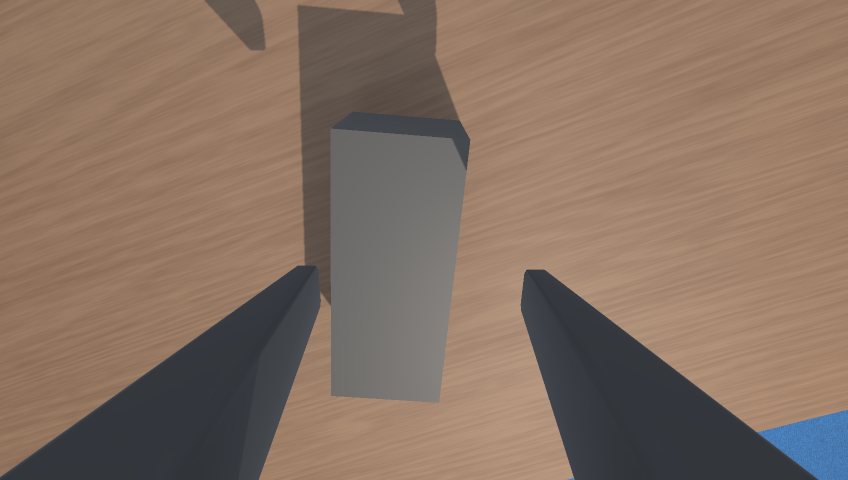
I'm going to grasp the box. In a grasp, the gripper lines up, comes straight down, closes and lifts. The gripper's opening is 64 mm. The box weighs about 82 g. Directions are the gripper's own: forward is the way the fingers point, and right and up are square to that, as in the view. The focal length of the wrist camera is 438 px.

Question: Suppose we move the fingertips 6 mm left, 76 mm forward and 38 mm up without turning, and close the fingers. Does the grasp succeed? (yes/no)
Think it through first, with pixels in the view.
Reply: Open fingertips: [337, 125] and [482, 128]
Their height above the table: 15 mm
Way in: clear.
The fingers overlap it by 38 mm from their tips.
Width at the pads: 51 mm
Once gripped, the pads press on it head-on.
Weight: about 82 g
Center of mass: [395, 257], 59 mm horizontally from the middle of where it's gripped
The pads can hold that.
Answer: yes

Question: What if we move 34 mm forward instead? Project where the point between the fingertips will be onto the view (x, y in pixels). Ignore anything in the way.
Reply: [421, 245]

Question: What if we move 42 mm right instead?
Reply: [555, 289]
